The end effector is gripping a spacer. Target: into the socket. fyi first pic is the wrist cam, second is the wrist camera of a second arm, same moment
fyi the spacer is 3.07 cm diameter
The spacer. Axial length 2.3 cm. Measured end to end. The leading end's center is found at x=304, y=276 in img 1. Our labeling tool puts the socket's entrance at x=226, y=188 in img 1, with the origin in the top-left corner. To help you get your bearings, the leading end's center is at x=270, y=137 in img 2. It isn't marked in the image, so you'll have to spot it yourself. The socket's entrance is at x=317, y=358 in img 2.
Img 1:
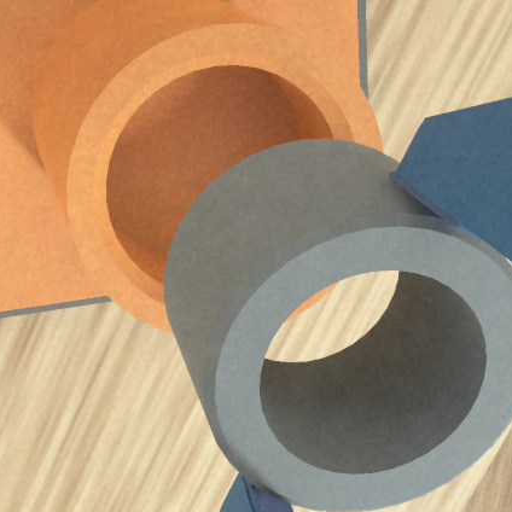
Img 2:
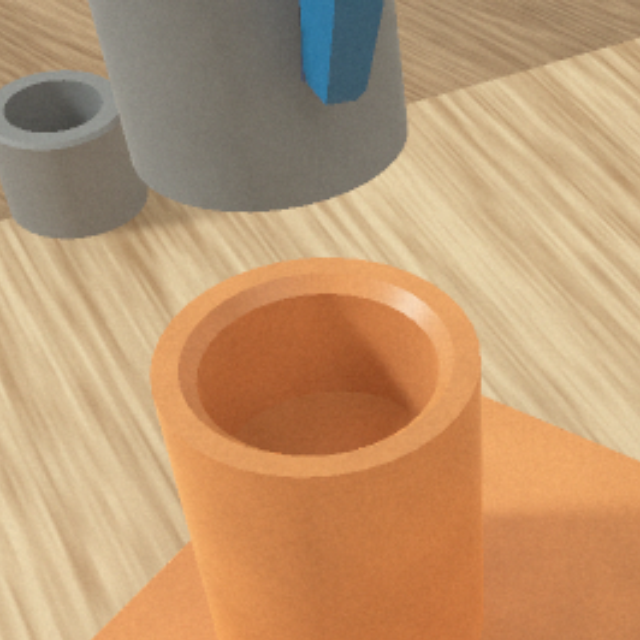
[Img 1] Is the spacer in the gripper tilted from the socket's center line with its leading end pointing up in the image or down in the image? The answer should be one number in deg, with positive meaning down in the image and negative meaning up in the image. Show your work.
Leading end at x=304, y=276
20 mm back along its center line: x=362, y=360
If it were straight, that would be at x=368, y=345
The difference has a component of 15.7 px down in the image
At about 10.08 px/mm, that's 15.7 / 10.08 = 1.6 mm
Its back end leans asin(1.6 / 20) = 5° that way, so its leading end points up in the image
Answer: -5

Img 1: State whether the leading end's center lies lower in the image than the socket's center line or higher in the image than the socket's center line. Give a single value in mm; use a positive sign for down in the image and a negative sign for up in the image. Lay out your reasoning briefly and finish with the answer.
Leading end at x=304, y=276, socket at x=226, y=188
Gap along the axis ≈ 32.2 mm
Pushed straight in, it lands at x=233, y=199
Its miss has a component of 11.6 px down in the image
Scale that way ≈ 7.36 px/mm
Offset = 11.6 / 7.36 = 1.6 mm
Answer: +1.6

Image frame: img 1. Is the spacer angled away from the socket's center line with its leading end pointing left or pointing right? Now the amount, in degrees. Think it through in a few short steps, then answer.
Leading end at x=304, y=276
20 mm back along its center line: x=362, y=360
If it were straight, that would be at x=368, y=345
The difference has a component of 4.0 px left
At about 10.56 px/mm, that's 4.0 / 10.56 = 0.4 mm
Its back end leans asin(0.4 / 20) = 1° that way, so its leading end points right
Answer: Right, 1°

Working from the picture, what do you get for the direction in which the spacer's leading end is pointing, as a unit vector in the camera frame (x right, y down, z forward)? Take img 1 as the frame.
[-0.06, -0.43, 0.90]

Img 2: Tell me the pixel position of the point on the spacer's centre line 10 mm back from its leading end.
x=254, y=50

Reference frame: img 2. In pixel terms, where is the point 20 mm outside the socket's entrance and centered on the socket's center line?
x=299, y=230

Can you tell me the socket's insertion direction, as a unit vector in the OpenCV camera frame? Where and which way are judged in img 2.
[-0.03, 0.63, 0.77]

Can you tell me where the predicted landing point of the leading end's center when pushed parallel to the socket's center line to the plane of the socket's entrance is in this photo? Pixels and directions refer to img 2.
x=303, y=357

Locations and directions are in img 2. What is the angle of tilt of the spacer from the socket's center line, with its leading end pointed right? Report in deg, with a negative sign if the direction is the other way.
+2

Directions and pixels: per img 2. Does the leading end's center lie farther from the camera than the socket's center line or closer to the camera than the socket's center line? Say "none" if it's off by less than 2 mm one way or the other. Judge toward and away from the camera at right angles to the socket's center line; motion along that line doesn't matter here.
none
